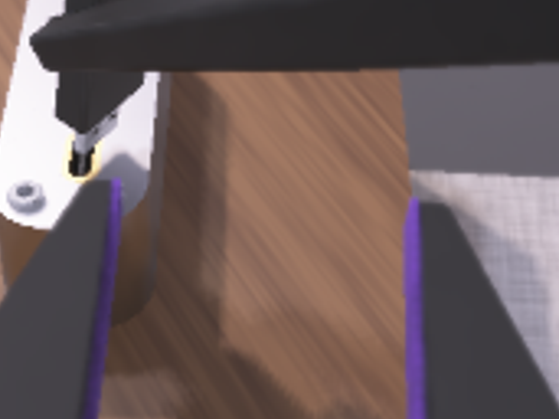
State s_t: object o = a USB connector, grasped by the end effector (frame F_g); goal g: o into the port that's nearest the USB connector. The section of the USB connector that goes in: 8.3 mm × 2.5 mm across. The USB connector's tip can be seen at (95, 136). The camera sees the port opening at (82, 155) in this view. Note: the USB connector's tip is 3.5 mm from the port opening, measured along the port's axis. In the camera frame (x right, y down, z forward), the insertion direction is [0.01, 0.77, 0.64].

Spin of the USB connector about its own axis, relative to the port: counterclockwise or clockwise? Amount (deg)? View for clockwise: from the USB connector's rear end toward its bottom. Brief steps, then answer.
Across its bottom, its midline runs from (88, 131) to (102, 140)
Matched to the port, that would run from (86, 134) to (104, 137)
So it's rolled about 34° clockwise
=> Clockwise, 34°

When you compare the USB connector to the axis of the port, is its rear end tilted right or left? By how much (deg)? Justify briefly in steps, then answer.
Bottom at (95, 136)
10 mm back along its center line: (101, 85)
If it were straight, that would be at (89, 79)
The difference has a component of 10.7 px right
At about 7.5 px/mm, that's 10.7 / 7.5 = 1.4 mm
Its rear end leans asin(1.4 / 10) = 8° that way, so its bottom points left
=> Right, 8°
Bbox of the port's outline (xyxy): [68, 134, 95, 177]
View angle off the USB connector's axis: 43°
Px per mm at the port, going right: 7.2
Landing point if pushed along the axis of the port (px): (96, 154)
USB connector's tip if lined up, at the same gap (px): (80, 136)
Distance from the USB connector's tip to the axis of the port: 2.1 mm
